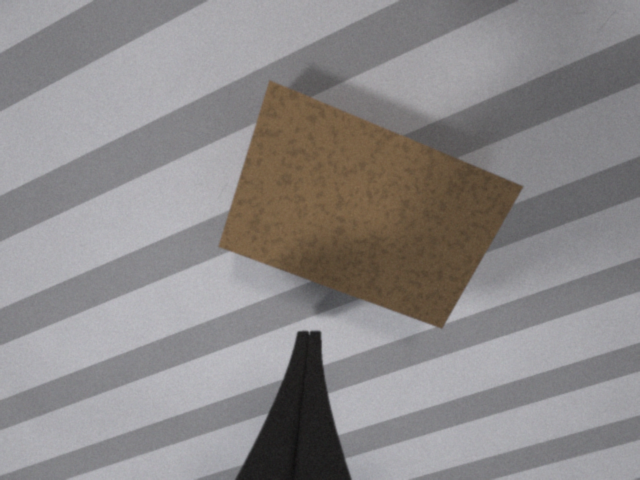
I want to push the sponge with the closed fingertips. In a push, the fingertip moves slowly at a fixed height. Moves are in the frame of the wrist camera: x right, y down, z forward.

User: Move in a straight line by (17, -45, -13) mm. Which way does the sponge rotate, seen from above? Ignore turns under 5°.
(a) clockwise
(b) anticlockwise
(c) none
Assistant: c

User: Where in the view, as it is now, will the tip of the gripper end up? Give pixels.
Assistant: (351, 233)

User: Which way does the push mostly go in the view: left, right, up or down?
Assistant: up

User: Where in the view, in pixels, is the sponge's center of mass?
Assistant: (361, 211)

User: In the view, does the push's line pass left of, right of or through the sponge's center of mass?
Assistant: Through it

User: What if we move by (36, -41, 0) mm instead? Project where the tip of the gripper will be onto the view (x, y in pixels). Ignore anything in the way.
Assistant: (390, 244)

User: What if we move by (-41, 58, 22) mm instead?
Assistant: (230, 434)
